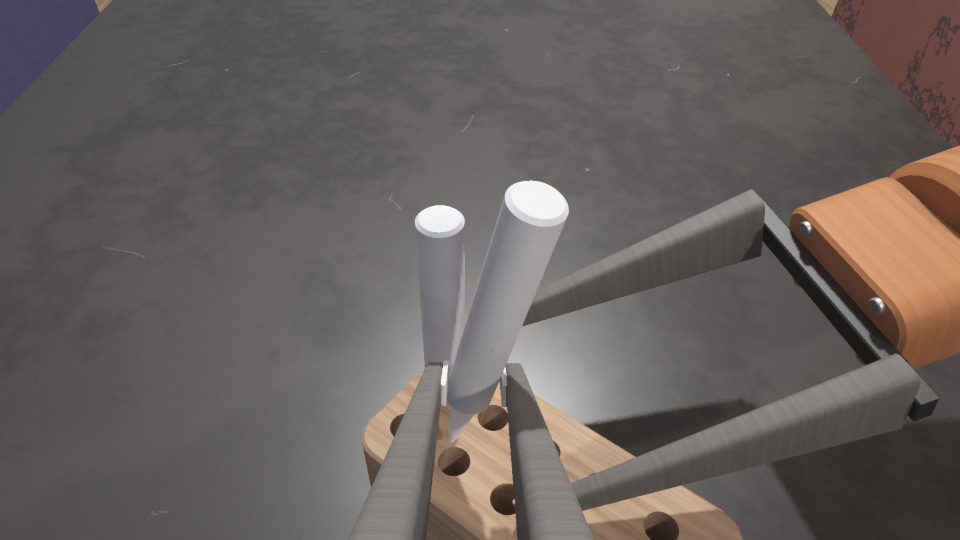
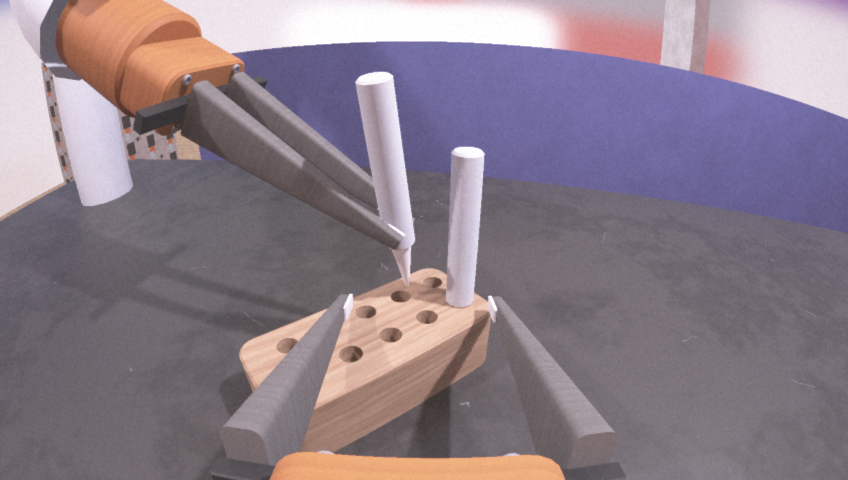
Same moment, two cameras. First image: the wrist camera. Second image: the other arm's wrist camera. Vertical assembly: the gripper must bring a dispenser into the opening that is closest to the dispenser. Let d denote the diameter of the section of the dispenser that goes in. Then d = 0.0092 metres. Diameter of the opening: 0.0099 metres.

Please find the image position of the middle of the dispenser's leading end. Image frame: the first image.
(451, 439)
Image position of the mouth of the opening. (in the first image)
(454, 461)
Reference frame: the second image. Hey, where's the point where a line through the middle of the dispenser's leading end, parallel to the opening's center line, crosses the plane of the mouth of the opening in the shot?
(407, 296)
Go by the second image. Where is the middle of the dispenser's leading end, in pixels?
(407, 284)
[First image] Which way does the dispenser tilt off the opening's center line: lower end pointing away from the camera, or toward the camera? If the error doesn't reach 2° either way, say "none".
away
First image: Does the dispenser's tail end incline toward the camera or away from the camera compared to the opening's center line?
toward
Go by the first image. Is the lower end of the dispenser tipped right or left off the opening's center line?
left
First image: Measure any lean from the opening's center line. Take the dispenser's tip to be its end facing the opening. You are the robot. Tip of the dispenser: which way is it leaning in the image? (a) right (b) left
b
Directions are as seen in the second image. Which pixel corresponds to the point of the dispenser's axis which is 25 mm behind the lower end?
(400, 243)
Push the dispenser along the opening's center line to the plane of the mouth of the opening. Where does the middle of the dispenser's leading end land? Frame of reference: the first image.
(452, 451)
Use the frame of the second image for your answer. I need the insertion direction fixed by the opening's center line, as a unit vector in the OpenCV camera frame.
[-0.01, 0.88, 0.47]
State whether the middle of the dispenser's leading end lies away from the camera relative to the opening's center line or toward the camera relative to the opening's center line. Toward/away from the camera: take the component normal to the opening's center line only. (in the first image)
away
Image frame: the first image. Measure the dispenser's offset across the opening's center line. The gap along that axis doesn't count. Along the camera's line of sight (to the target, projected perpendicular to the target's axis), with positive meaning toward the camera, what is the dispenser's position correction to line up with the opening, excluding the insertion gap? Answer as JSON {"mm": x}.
{"mm": 3.2}
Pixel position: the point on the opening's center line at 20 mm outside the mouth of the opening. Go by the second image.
(399, 260)
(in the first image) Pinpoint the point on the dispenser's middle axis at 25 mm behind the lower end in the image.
(467, 396)
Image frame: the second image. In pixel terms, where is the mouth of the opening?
(400, 296)
